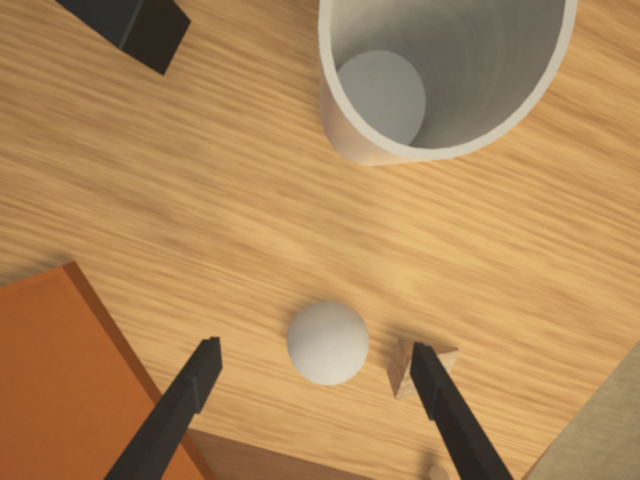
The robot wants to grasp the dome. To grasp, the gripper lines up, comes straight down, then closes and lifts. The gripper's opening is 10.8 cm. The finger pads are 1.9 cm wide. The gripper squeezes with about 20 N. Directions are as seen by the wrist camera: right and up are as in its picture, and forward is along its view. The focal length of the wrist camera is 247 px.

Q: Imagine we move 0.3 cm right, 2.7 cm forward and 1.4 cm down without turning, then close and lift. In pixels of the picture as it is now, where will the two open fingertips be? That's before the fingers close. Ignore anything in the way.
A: (242, 354) and (400, 358)

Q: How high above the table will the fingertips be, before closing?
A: 3.0 cm

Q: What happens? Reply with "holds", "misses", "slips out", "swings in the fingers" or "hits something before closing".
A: slips out

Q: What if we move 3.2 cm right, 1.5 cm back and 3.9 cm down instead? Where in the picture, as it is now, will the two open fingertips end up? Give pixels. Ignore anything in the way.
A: (273, 443) and (484, 449)
